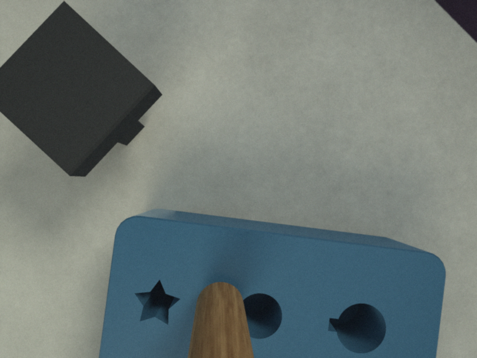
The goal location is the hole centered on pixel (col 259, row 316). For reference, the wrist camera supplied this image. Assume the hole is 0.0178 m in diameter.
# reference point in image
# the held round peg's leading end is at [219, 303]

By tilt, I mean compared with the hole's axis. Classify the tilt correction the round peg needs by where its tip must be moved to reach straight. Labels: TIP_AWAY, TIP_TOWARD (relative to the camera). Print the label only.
TIP_AWAY
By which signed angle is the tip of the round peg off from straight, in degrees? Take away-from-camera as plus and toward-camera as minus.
-2.0°
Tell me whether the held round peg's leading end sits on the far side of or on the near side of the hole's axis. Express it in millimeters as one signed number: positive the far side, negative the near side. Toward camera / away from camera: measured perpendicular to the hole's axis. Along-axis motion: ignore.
-7.4
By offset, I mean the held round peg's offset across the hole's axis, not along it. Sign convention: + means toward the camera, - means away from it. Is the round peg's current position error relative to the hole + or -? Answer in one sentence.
The error is +.
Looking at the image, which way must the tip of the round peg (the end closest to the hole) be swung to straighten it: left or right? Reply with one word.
right
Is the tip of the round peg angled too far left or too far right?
Too far left
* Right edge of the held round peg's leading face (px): [237, 301]
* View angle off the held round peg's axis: 20.8°
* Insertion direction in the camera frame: [-0.02, 0.01, 1.00]
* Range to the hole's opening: 14.7 cm
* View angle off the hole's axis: 21.3°
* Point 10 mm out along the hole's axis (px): [261, 326]
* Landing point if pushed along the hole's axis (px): [220, 299]
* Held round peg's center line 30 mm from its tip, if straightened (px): [216, 338]
